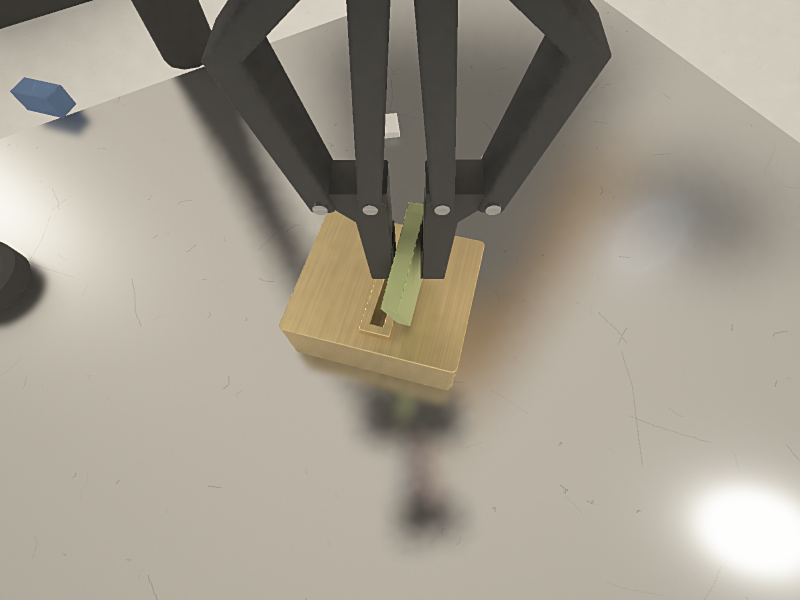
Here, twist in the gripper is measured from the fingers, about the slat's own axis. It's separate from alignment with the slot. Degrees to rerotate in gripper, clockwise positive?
-14°
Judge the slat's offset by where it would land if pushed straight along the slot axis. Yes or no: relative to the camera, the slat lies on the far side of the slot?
No
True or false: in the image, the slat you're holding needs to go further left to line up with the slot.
True
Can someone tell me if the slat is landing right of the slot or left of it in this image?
It's landing right of it.
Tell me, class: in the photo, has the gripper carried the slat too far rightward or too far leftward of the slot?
It has carried it too far rightward.
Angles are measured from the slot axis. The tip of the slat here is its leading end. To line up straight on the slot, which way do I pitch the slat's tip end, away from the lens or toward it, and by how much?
Toward the lens, 18°
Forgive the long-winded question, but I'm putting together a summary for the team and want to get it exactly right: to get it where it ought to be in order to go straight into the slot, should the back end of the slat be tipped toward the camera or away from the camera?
Away
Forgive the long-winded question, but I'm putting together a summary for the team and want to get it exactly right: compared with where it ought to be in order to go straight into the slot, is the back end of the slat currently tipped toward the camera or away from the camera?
Toward
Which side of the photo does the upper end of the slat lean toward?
The left.
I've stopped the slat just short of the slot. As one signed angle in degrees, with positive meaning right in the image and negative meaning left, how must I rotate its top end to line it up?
5°
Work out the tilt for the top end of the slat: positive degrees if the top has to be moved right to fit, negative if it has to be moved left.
+5°
